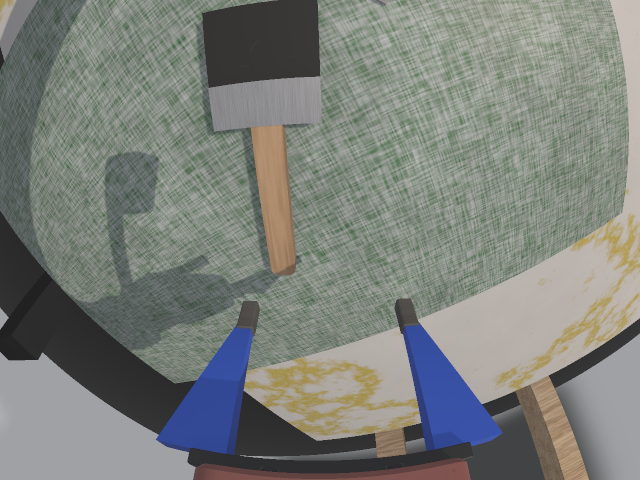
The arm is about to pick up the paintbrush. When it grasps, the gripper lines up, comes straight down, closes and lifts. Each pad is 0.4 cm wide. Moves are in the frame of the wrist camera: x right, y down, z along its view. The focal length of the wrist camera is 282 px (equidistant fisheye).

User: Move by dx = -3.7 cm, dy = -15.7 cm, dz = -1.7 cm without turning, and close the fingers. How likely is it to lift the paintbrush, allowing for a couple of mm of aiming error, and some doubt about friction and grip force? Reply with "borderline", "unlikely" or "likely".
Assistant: borderline
